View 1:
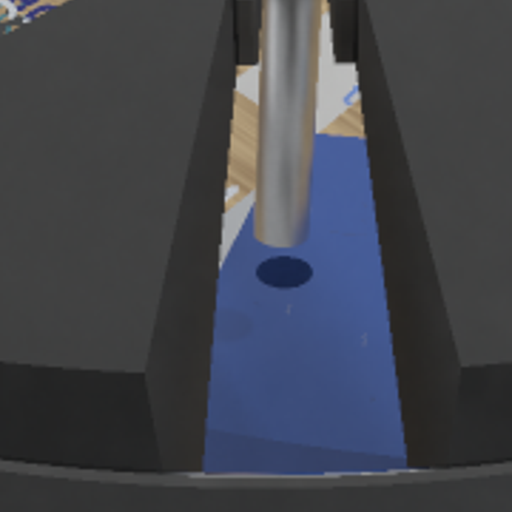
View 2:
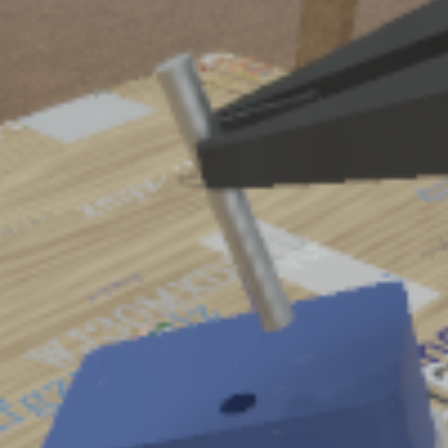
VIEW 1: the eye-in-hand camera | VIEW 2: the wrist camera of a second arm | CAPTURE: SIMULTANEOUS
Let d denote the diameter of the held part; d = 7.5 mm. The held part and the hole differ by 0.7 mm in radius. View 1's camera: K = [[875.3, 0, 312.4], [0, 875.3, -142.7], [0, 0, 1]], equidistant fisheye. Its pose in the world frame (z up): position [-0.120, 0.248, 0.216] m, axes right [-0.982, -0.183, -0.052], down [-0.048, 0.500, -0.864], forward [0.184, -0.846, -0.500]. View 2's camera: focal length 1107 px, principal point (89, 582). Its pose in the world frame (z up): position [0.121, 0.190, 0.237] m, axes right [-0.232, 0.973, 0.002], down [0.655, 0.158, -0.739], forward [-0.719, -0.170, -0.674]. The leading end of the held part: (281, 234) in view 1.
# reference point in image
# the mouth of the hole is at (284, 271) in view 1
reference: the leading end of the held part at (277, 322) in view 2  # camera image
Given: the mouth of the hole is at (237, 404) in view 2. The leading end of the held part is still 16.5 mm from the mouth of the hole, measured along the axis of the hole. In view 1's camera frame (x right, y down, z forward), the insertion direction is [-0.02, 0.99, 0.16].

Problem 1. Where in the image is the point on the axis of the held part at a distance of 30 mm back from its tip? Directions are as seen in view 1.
(291, 24)

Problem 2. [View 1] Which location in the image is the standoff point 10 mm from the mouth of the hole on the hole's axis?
(284, 220)

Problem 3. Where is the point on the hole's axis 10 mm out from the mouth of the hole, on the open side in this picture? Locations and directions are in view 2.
(225, 366)

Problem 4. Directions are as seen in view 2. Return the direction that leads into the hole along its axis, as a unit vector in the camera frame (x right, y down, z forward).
[0.35, 0.75, 0.57]

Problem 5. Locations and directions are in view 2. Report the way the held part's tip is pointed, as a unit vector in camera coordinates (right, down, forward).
[0.43, 0.74, 0.51]

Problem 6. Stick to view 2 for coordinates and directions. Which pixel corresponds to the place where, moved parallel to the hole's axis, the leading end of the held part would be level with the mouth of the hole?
(296, 386)

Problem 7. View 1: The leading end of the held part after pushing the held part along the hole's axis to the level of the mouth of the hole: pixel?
(281, 325)

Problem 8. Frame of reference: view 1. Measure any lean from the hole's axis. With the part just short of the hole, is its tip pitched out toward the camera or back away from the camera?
Out toward the camera

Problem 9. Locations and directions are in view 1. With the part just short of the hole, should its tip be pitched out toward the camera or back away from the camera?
Back away from the camera

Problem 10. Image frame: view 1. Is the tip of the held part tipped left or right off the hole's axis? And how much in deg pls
Left, 2°

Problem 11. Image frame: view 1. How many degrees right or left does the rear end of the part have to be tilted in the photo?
2° left.

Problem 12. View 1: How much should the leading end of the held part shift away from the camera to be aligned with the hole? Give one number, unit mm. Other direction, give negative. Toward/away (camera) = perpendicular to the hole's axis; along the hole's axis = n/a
13.6

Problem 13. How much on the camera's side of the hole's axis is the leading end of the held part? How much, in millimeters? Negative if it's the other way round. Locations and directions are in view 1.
13.6

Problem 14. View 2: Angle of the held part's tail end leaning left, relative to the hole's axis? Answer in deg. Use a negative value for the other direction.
5

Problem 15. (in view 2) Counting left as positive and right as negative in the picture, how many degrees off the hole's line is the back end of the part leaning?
5°
